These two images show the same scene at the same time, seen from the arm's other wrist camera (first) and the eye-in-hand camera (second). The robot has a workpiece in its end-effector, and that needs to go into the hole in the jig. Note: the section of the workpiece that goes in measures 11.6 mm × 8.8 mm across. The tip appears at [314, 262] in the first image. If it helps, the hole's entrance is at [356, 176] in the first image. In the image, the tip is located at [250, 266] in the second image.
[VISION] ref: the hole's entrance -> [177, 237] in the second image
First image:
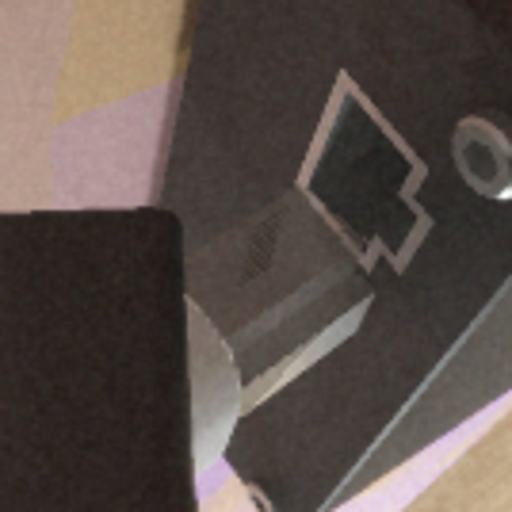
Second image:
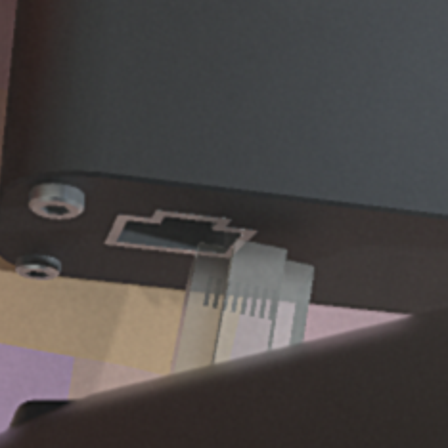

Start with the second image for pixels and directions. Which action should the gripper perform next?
Swing the workpiece's back end 7° right and 8° farther from the camera, pivoting on its tip. Turn it 7° clockwise, as seen from its back end. Shift the workpiece 7.6 mm left. Then slide it straight in.

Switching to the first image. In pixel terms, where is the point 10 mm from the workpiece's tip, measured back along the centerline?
[220, 326]

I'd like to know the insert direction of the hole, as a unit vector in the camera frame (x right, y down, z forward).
[0.82, -0.49, 0.31]

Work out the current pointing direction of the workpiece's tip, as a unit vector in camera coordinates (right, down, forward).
[0.72, -0.50, 0.48]

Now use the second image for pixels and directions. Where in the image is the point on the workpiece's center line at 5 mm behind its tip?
[242, 310]

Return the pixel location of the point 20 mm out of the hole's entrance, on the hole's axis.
[167, 427]

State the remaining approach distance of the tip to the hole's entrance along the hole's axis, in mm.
2.8 mm

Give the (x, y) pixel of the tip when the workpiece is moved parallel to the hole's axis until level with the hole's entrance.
[251, 240]

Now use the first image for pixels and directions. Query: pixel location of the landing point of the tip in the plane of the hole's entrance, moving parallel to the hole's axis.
[342, 245]
